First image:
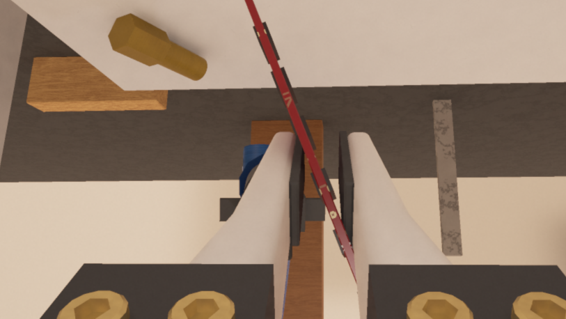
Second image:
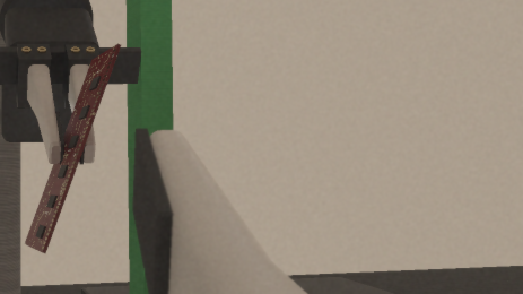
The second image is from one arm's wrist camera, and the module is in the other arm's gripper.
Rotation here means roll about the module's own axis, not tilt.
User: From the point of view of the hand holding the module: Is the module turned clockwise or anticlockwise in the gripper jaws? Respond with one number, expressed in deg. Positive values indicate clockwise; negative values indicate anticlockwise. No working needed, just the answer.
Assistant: -22
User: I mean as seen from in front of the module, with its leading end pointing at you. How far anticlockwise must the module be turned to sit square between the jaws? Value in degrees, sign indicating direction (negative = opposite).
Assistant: 22
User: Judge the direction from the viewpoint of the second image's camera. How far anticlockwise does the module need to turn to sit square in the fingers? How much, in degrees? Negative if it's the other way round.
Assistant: 22
